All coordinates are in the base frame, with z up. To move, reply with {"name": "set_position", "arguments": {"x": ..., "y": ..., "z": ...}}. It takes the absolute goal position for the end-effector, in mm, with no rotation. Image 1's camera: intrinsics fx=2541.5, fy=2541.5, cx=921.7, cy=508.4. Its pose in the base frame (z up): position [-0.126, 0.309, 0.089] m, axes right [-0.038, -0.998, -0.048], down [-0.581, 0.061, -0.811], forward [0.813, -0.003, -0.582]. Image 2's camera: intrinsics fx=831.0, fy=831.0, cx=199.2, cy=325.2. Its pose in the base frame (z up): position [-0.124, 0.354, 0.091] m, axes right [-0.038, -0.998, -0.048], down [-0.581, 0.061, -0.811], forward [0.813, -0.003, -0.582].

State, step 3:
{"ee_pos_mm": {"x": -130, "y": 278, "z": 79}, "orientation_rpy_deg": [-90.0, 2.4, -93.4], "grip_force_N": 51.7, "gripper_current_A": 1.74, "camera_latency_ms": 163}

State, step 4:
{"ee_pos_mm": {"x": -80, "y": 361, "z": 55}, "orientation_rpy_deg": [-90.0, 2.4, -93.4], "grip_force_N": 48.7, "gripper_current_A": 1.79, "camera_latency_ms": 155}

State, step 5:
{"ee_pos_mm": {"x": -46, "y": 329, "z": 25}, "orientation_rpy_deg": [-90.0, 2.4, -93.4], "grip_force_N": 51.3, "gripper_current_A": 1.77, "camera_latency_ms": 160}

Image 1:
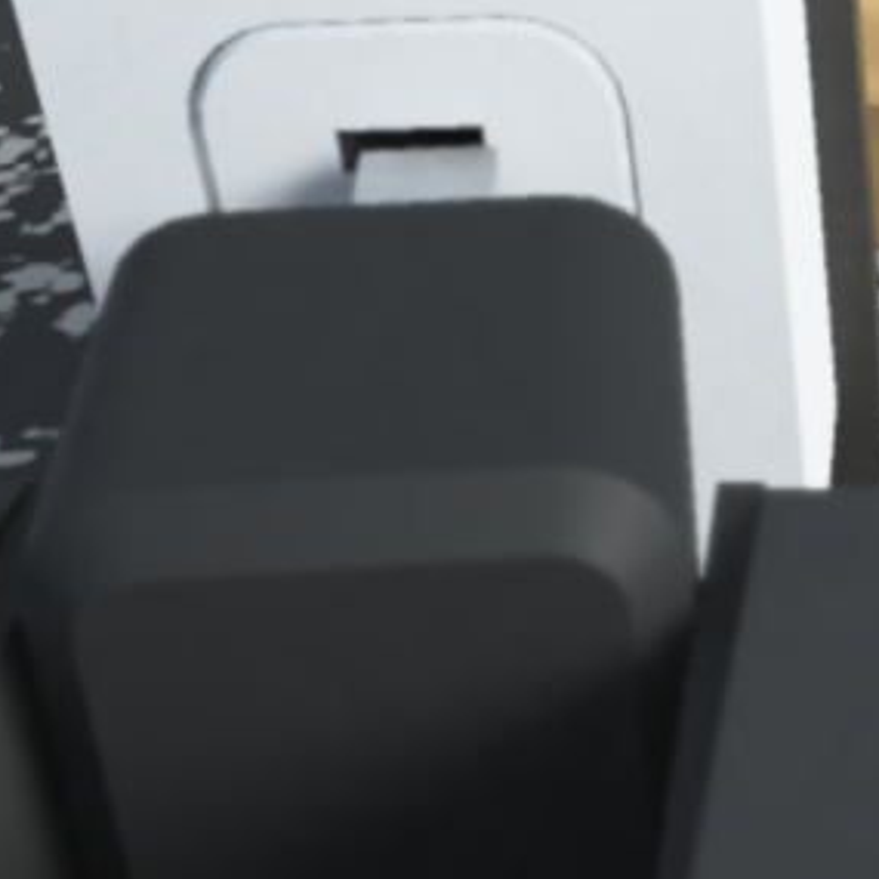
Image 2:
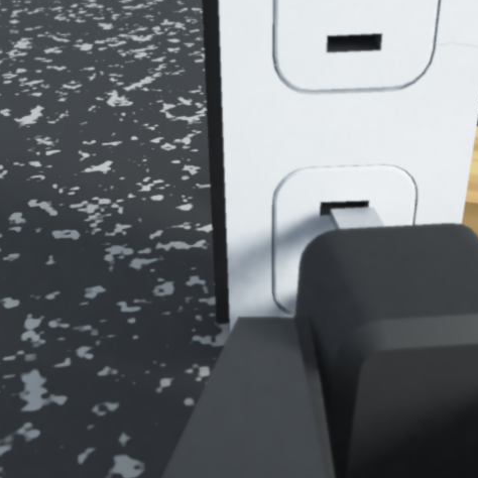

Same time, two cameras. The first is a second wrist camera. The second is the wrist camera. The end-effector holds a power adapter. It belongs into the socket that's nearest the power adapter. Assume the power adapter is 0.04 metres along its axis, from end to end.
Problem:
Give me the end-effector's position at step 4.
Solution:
{"x": -80, "y": 361, "z": 55}
